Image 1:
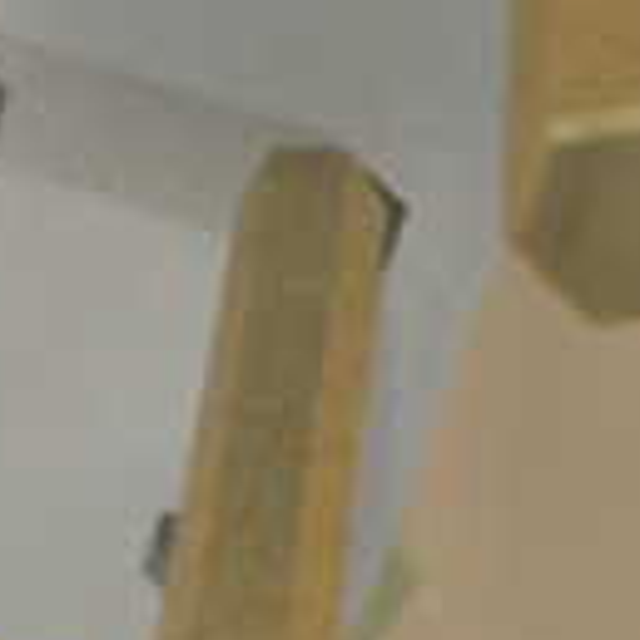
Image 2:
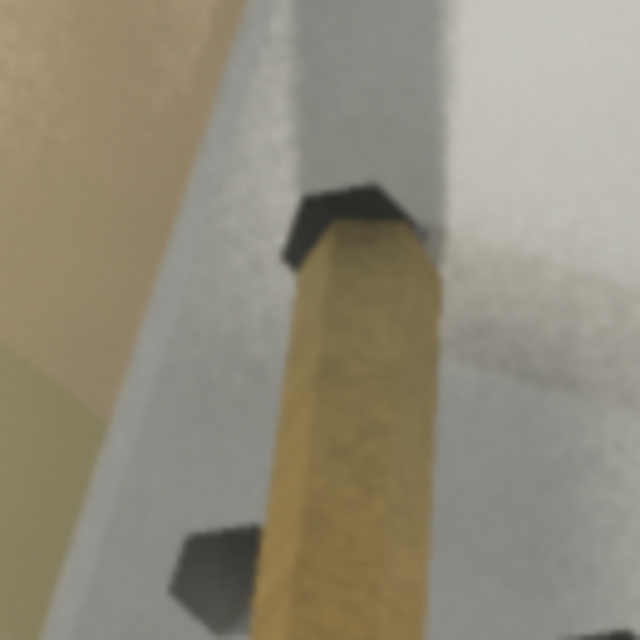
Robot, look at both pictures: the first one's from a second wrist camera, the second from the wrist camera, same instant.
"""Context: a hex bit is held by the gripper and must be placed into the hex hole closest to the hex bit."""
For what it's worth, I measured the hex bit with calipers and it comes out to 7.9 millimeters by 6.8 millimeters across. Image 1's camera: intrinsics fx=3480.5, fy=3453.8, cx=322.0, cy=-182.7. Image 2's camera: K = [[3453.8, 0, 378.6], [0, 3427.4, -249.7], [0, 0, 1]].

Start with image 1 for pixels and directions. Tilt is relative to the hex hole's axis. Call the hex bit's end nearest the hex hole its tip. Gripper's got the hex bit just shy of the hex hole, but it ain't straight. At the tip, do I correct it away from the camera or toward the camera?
Away

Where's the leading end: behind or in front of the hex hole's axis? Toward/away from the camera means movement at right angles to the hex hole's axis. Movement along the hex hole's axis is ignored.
In front

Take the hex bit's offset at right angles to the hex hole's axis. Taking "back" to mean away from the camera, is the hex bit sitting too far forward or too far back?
too far forward

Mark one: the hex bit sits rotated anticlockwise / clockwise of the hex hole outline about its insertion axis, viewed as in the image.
clockwise
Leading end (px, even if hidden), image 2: [370, 272]
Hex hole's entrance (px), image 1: [331, 221]
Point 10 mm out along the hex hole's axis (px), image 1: [319, 321]
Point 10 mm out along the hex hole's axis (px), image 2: [342, 344]
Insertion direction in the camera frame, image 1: [0.07, -0.40, 0.92]
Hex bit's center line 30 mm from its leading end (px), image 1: [260, 548]
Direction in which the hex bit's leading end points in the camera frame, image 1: [0.08, -0.43, 0.90]
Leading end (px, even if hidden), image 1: [314, 199]
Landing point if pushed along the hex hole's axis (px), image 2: [371, 270]
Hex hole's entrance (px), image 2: [354, 246]
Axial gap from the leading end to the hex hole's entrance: 0.3 mm
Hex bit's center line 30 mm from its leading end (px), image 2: [341, 589]
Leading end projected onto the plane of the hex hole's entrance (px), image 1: [314, 196]

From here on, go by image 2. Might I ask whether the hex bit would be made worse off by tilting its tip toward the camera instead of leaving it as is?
No

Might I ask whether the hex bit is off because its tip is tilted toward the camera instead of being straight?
No

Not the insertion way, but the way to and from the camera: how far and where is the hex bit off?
1.4 mm too far from the camera

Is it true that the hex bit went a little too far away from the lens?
Yes
